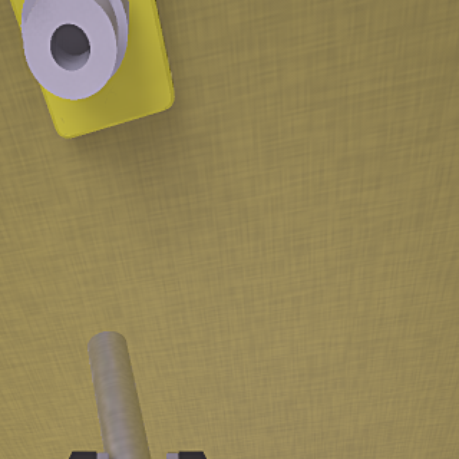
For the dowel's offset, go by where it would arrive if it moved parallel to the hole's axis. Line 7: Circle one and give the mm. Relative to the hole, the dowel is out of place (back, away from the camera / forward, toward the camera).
Back, away from the camera, 35.7 mm
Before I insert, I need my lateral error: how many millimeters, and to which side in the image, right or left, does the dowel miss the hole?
14.9 mm, right
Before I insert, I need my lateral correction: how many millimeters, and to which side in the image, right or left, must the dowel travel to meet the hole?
14.9 mm, left
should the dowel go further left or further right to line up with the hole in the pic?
further left
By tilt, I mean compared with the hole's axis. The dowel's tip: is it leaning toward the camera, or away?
toward
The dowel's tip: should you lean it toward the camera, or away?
away
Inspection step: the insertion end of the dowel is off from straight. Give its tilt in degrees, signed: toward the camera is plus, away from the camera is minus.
6°
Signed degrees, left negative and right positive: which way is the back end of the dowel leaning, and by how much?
+11°
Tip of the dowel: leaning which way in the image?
Left
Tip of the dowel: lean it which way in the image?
Right
